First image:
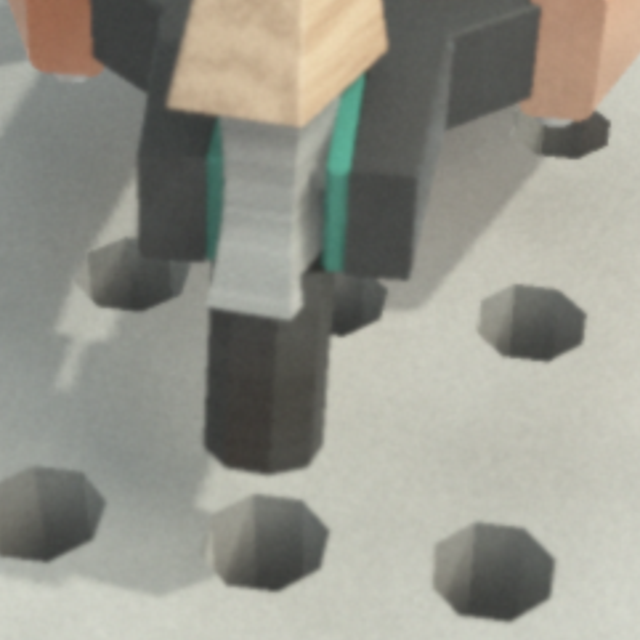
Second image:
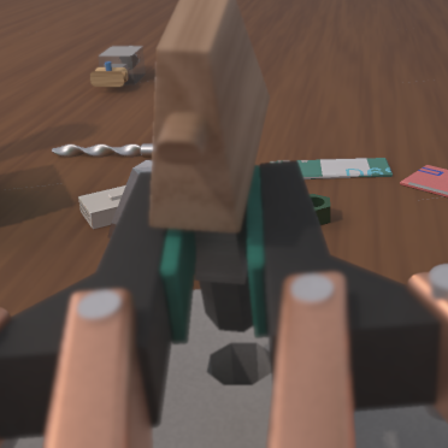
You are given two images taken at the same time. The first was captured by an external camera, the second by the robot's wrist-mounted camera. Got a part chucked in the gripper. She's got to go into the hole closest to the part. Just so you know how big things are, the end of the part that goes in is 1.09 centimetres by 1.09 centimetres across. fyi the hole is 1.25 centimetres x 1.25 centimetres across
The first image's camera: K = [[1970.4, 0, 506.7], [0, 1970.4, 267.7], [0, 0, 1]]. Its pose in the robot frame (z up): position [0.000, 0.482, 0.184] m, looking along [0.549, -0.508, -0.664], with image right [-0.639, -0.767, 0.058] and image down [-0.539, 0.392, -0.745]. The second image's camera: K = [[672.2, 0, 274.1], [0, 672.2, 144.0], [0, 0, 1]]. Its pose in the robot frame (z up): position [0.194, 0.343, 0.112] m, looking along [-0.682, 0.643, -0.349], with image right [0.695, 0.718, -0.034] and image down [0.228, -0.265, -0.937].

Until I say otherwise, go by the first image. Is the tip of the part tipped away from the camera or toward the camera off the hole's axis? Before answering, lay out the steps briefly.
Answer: If it were straight, the part would be seen about 43° from end-on
It's seen about 64° from end-on
Its top leans 64 - 43 = 21° away from the camera, so its tip points toward the camera
Answer: Toward
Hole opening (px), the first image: (265, 541)
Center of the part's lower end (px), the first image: (263, 450)
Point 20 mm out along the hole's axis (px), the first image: (260, 405)
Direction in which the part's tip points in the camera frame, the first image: [-0.09, 0.93, 0.35]
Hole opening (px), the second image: (240, 363)
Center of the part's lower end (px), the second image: (236, 307)
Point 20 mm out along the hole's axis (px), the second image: (235, 272)
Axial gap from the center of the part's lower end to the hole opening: 13.0 mm
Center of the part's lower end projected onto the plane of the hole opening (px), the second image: (240, 365)
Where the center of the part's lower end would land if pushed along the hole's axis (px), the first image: (266, 536)
